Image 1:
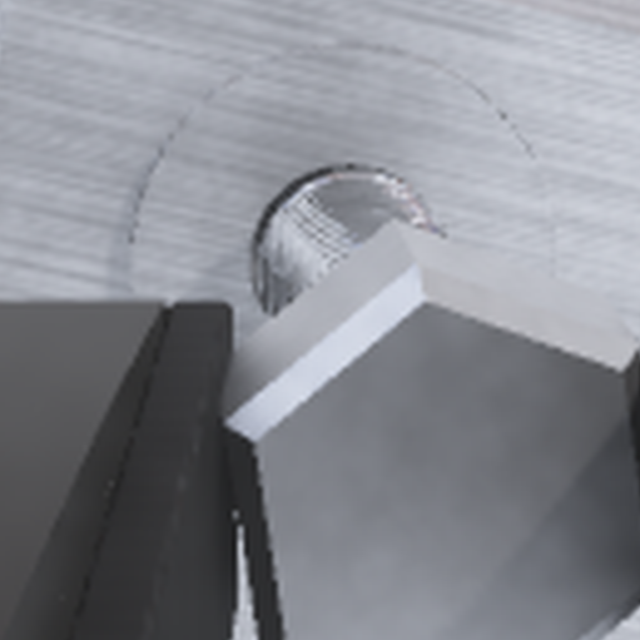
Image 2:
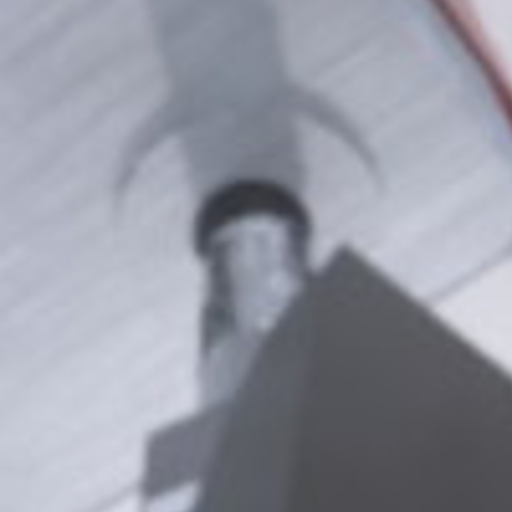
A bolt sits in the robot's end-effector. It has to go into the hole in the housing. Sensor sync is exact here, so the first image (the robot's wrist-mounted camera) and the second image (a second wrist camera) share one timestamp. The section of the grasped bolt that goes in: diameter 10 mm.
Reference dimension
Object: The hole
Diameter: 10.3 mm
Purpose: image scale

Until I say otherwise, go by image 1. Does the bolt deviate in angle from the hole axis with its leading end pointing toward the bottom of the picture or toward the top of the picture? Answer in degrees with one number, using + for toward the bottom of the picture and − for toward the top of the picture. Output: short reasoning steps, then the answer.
Leading end at (352, 262)
30 mm back along its center line: (427, 442)
If it were straight, that would be at (392, 455)
The difference has a component of 12.2 px toward the top of the picture
At about 24.79 px/mm, that's 12.2 / 24.79 = 0.5 mm
Its tail end leans asin(0.5 / 30) = 1° that way, so its leading end points toward the bottom of the picture
Answer: +1
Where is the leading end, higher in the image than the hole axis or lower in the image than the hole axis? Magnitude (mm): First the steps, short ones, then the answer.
Leading end at (352, 262), hole at (346, 259)
Gap along the axis ≈ 4.6 mm
Pushed straight in, it lands at (348, 240)
Its miss has a component of 19.2 px toward the top of the picture
Scale that way ≈ 18.46 px/mm
Offset = 19.2 / 18.46 = 1.0 mm
Answer: Higher, 1.0 mm
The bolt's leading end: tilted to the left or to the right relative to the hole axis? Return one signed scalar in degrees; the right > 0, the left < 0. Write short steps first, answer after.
Leading end at (352, 262)
30 mm back along its center line: (427, 442)
If it were straight, that would be at (392, 455)
The difference has a component of 35.2 px to the right
At about 25.29 px/mm, that's 35.2 / 25.29 = 1.4 mm
Its tail end leans asin(1.4 / 30) = 3° that way, so its leading end points to the left
Answer: -3
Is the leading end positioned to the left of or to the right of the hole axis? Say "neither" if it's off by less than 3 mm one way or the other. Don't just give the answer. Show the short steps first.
Leading end at (352, 262), hole at (346, 259)
Gap along the axis ≈ 4.6 mm
Pushed straight in, it lands at (348, 240)
Its miss has a component of 2.0 px to the right
Scale that way ≈ 18.76 px/mm
Offset = 2.0 / 18.76 = 0.1 mm
Answer: neither
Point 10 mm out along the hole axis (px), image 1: (356, 311)
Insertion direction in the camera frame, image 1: [-0.10, -0.07, 0.99]
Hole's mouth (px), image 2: (252, 234)
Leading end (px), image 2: (262, 267)
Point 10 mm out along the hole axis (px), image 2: (255, 290)
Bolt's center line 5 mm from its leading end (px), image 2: (263, 298)
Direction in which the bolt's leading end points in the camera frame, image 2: [-0.02, -0.40, 0.92]
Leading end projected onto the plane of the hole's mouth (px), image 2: (261, 242)
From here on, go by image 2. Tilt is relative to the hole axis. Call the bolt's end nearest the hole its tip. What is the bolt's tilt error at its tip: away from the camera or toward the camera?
The tip is off by 3° toward the camera.
